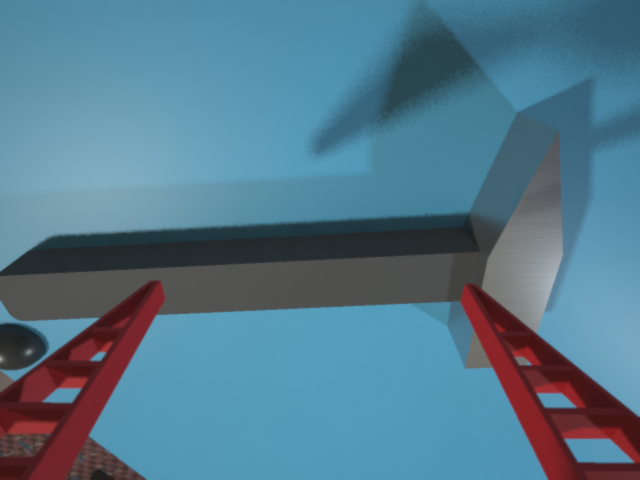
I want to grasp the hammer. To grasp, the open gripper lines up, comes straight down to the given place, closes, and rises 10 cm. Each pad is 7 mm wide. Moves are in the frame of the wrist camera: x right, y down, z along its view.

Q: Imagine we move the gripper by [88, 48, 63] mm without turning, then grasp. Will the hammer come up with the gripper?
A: No

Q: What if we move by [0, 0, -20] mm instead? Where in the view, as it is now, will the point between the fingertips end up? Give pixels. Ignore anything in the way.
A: [311, 302]

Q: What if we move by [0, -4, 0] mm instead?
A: [313, 279]

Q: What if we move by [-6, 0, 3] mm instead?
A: [293, 289]

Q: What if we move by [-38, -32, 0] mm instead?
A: [190, 188]

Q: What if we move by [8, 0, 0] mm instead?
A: [339, 291]

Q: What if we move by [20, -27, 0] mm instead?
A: [377, 203]
